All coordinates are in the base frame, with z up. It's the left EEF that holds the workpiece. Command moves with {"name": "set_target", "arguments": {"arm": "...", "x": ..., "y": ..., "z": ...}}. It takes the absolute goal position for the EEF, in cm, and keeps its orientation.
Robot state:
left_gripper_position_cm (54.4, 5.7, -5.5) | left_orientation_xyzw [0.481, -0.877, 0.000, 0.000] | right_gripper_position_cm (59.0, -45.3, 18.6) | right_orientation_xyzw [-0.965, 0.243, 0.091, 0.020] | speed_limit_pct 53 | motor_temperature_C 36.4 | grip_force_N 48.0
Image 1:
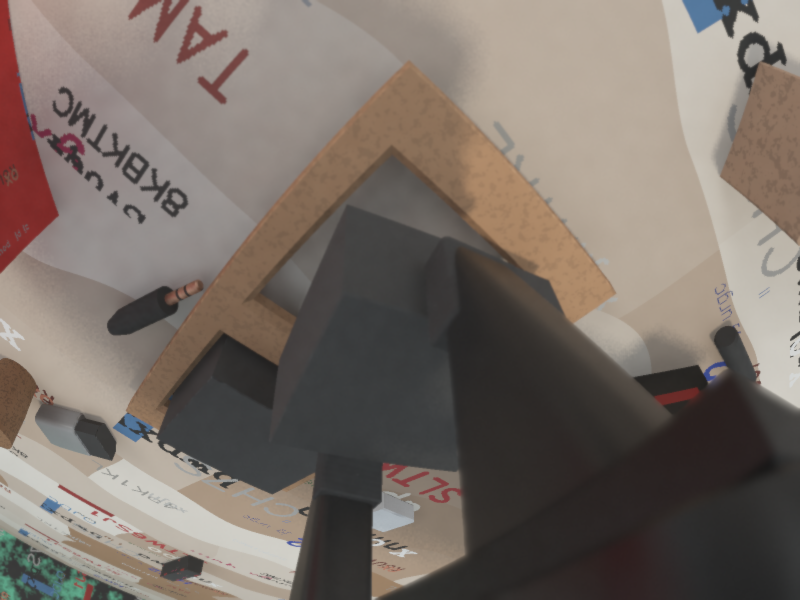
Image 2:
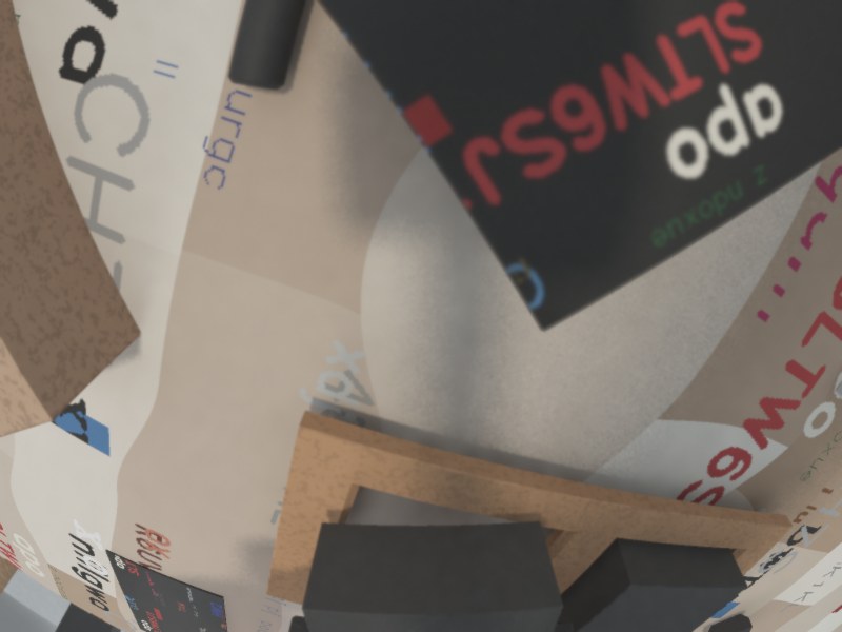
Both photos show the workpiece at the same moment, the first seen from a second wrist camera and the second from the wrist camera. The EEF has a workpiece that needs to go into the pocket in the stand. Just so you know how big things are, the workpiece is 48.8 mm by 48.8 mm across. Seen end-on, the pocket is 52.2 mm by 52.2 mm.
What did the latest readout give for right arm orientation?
[-0.965, 0.243, 0.091, 0.020]
